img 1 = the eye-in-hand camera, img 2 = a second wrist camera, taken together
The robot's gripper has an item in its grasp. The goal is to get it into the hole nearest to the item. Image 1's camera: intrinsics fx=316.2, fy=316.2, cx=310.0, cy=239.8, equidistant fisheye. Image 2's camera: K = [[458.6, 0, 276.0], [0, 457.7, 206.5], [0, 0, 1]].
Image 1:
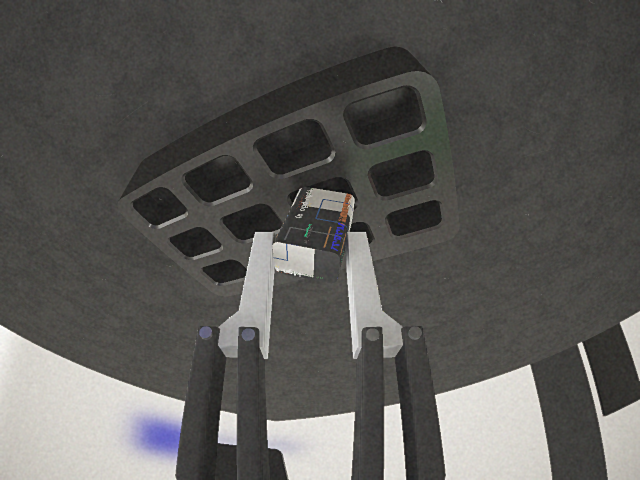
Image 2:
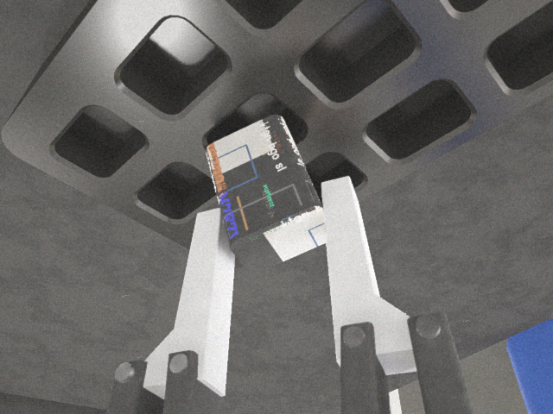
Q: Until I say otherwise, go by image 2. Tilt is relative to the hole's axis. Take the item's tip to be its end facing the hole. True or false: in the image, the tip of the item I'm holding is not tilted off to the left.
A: False
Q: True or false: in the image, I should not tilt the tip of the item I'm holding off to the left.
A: True
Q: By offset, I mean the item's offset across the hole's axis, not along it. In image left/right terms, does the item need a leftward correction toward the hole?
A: No
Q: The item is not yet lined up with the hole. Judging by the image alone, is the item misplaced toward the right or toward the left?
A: Toward the left
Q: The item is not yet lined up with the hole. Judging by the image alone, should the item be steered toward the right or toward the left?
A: Toward the right
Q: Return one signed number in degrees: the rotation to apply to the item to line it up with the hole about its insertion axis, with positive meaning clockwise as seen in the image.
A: -24
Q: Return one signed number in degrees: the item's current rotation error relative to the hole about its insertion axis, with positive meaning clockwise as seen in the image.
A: 24
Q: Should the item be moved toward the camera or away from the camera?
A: toward the camera
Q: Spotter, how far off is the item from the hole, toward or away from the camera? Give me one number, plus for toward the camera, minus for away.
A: -1.5 mm
